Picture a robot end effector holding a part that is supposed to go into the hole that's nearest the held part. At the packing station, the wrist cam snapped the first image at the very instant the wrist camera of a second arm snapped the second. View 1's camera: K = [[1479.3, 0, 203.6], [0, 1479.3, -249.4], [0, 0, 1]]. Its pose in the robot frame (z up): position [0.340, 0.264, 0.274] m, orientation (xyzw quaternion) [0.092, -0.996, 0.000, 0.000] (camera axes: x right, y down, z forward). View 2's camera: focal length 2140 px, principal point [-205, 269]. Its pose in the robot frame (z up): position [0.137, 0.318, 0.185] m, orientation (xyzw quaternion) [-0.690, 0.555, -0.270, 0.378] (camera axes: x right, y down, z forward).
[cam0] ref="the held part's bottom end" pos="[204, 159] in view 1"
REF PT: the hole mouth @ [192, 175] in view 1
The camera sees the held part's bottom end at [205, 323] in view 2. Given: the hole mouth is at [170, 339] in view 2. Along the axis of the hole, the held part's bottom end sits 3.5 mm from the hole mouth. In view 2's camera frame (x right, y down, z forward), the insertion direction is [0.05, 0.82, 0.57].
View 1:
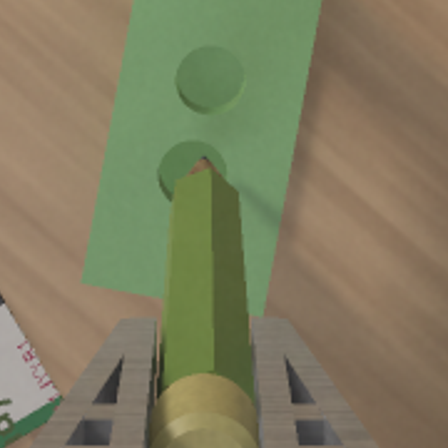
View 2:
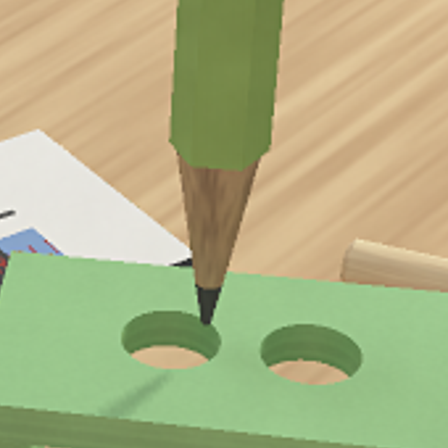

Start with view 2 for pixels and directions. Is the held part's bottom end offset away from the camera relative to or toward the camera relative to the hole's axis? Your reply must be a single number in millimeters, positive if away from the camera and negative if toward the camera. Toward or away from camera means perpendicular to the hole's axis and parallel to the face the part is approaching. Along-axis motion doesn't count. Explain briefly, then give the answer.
View 2: leading end at [205, 323], hole at [170, 339]
View 1: leading end at [204, 159], hole at [192, 175]
Let g be the gap along the axis, d the offset away from view 2's camera, and s the offset to the right in view 2
s ≈ 3.7 mm
In view 2 it looks 2.0 mm out along the axis: 0.8 g + 0.59 d - 0.01 s = 2.0
In view 1 it looks 1.7 mm across the axis (right is positive): -0.99 d + 0.11 s = 1.7
Solving: g = 3.5 mm, d = -1.3 mm
Final answer: -1.3
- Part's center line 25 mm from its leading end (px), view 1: [204, 209]
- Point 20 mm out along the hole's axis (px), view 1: [191, 215]
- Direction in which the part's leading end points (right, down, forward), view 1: [0.00, 0.00, 1.00]
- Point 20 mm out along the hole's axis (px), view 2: [180, 186]
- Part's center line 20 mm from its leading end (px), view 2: [217, 166]
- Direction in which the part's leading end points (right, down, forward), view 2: [0.05, 0.82, 0.57]
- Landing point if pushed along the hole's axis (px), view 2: [204, 348]
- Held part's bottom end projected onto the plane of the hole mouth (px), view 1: [204, 153]

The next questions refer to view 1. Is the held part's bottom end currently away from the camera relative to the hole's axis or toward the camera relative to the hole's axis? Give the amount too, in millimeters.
3.5 mm toward

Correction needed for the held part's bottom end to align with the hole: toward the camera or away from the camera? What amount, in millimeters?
3.5 mm away
